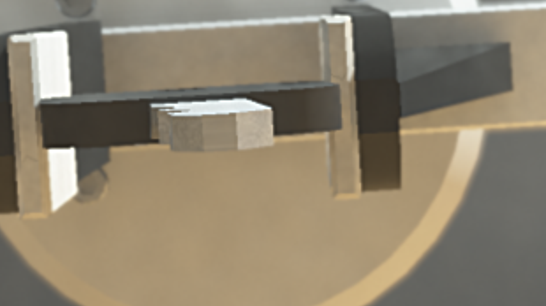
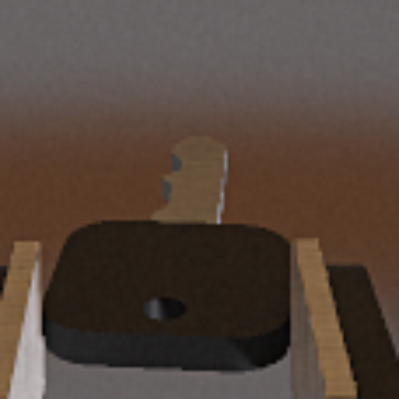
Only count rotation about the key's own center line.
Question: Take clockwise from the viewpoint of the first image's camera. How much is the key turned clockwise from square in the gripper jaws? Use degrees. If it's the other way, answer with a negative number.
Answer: 0
